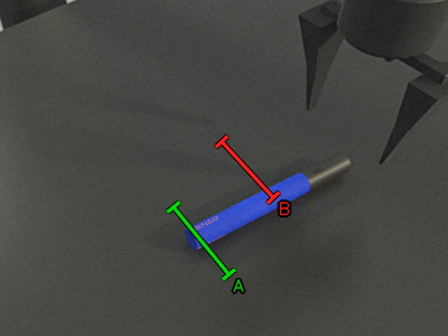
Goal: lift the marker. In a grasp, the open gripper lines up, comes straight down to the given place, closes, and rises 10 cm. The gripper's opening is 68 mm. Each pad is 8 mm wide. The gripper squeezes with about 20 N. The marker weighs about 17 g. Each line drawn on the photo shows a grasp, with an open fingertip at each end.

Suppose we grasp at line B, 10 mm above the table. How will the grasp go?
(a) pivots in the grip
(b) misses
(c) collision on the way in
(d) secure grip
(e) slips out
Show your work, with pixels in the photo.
Open fingertips: (221, 141) and (273, 197)
Way in: a finger hits the marker at (271, 193).
Answer: c
